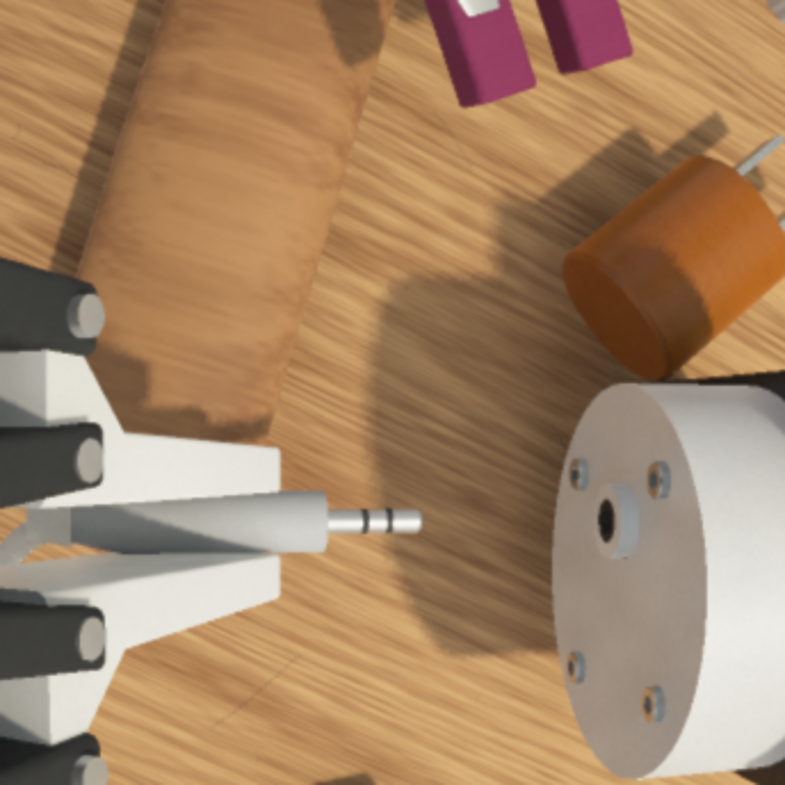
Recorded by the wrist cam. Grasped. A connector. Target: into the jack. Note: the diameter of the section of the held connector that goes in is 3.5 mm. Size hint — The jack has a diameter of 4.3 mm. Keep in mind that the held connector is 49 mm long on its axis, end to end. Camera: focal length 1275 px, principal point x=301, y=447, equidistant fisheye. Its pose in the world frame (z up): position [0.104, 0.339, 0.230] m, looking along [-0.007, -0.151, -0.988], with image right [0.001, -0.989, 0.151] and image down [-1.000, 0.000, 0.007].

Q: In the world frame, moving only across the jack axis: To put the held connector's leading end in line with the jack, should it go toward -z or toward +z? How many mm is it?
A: -z, 1.3 mm
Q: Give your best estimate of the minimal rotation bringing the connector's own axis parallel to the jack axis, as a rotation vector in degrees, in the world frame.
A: [0, 0, 0]
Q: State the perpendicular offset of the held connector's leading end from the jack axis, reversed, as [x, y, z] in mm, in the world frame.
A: [-0.6, 0.0, -1.3]
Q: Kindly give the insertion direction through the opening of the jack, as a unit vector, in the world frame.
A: [0.00, -1.00, 0.00]
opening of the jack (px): x=606, y=520
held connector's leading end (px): x=420, y=520
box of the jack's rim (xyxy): [601, 506, 612, 535]
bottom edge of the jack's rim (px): x=606, y=535
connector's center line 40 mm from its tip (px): x=136, y=522
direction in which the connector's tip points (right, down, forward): [0.99, 0.00, 0.15]
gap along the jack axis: 29.1 mm
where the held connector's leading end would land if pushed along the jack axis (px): x=610, y=517
